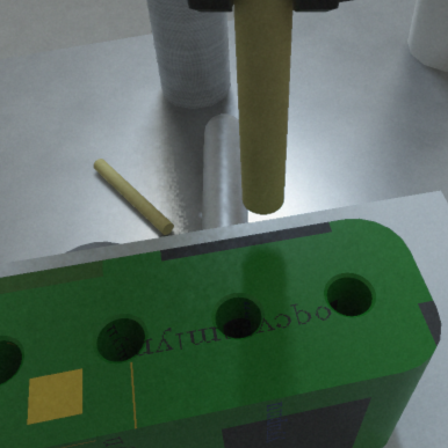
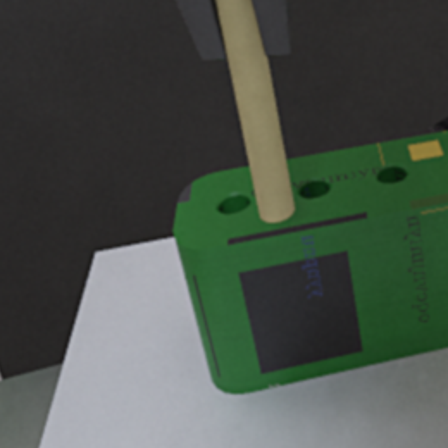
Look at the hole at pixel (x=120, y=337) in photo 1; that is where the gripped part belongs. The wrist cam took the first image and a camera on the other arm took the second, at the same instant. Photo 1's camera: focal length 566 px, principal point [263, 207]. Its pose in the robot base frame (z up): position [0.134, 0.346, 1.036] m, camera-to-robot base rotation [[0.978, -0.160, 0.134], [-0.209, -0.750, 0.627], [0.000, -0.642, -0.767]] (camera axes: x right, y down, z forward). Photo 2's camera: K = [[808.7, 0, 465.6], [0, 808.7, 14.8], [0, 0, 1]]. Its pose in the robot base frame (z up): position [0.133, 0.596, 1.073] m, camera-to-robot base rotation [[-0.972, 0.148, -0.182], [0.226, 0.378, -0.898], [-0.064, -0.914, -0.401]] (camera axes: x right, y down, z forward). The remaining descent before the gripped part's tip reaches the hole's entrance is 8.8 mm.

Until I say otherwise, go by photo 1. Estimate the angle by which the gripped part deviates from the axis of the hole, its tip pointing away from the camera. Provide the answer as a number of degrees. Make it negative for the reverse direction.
0
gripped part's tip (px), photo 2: [277, 211]
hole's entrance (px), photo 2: [391, 173]
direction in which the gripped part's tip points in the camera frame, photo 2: [0.06, 0.91, 0.40]
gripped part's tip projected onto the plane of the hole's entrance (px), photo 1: [263, 225]
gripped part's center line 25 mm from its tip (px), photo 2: [261, 126]
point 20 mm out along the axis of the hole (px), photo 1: [95, 279]

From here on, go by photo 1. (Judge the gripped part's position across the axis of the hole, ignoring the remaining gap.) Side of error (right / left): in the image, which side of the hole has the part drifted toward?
Right

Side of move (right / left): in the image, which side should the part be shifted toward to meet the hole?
Left
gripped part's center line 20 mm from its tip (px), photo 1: [263, 124]

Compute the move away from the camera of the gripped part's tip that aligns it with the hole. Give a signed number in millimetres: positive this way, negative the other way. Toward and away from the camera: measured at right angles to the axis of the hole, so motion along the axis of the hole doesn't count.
-20.3
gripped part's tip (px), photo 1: [263, 198]
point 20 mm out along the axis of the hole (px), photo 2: [384, 113]
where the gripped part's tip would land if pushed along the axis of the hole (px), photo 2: [282, 239]
